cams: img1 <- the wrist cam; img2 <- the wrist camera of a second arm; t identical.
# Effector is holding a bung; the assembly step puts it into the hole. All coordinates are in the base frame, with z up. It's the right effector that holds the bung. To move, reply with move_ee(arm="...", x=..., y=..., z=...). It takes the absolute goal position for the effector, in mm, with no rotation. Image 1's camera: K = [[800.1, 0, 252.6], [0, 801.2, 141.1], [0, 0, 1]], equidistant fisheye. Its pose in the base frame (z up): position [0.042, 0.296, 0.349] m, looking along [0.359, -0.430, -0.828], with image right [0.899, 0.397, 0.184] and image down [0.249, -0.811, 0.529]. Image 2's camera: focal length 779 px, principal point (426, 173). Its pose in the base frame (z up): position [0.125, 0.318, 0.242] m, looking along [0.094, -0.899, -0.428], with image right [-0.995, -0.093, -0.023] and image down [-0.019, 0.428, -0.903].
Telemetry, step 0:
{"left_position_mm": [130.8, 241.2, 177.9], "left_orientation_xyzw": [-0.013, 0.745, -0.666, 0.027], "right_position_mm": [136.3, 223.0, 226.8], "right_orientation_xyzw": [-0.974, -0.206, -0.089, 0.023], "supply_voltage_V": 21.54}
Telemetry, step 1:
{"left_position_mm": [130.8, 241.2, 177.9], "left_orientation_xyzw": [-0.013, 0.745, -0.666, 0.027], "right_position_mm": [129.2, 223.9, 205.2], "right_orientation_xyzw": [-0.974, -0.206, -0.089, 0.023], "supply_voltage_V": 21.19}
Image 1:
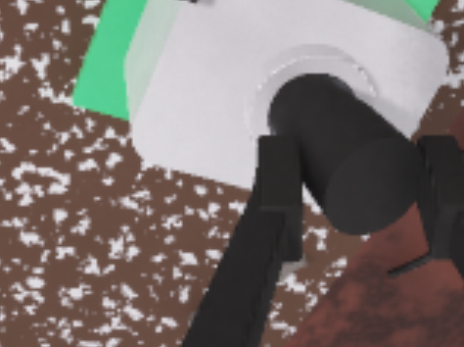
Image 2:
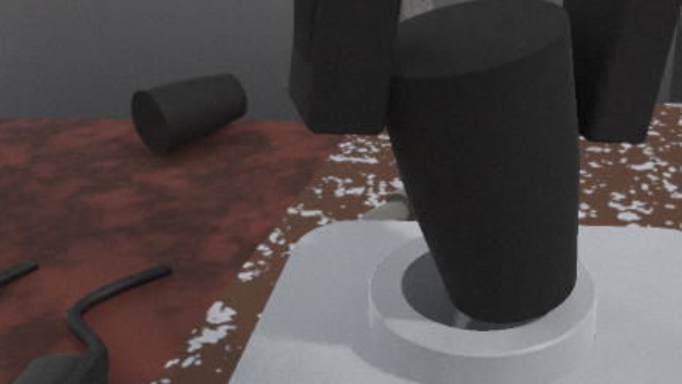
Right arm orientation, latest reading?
[-0.974, -0.206, -0.089, 0.023]

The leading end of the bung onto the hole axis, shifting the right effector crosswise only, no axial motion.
move_ee(arm="right", x=133.6, y=221.7, z=205.2)

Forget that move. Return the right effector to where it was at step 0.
move_ee(arm="right", x=136.3, y=223.0, z=226.8)
